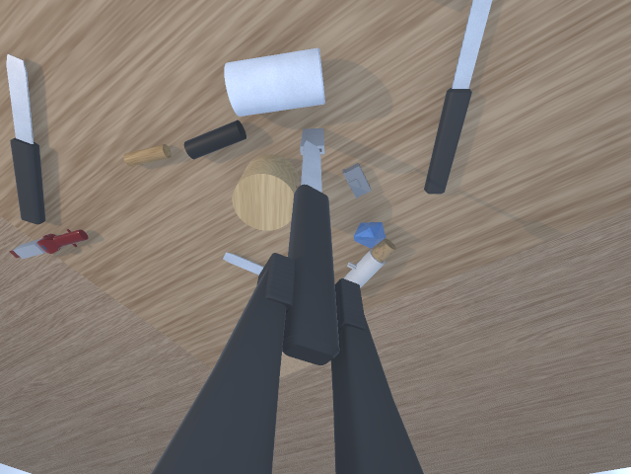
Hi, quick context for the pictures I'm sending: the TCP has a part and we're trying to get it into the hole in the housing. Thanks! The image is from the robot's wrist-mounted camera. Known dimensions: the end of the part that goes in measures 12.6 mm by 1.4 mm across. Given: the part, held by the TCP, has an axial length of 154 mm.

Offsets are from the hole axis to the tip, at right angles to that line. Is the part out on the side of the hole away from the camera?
No

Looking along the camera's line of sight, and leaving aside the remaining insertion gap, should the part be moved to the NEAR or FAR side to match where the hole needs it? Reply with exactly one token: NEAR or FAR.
FAR

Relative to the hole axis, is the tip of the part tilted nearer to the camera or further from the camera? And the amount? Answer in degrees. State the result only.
6° nearer

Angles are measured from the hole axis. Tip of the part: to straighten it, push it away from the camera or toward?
Away

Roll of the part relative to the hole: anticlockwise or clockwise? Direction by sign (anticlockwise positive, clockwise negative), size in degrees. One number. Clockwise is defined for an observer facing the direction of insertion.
-35

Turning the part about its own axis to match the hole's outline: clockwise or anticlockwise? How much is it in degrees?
35° anticlockwise

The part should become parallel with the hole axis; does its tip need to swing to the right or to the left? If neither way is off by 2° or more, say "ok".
ok

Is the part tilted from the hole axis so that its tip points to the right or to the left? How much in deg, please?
1° left

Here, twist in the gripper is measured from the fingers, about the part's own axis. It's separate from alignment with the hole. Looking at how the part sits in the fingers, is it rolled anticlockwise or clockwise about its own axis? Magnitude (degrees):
3° clockwise
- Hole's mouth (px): [312, 150]
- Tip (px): [312, 144]
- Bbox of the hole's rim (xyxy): [302, 148, 322, 152]
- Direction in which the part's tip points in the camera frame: [0.00, -0.64, 0.77]
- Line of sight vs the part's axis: 22°
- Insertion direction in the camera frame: [0.01, -0.56, 0.83]
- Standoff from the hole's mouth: 2 mm
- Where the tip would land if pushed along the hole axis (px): [312, 143]
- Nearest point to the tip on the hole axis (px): [312, 151]
